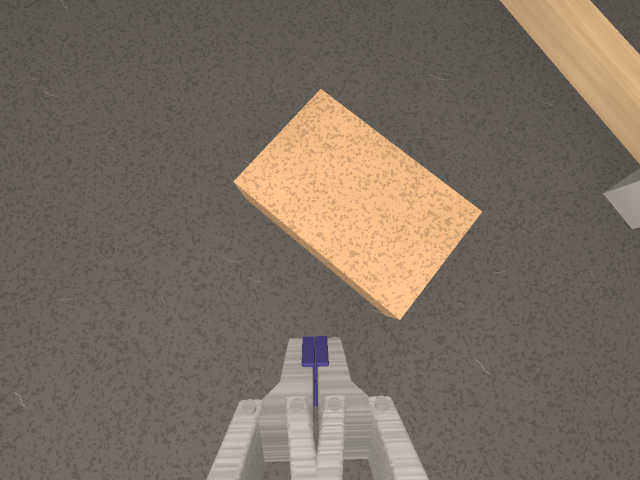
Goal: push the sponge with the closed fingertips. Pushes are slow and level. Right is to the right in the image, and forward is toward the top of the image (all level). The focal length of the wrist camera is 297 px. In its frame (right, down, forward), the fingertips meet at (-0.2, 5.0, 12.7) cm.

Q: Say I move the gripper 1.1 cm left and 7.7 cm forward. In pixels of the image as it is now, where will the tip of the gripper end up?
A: (291, 185)

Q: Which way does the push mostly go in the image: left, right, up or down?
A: up

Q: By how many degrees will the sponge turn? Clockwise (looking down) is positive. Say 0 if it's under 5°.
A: 26
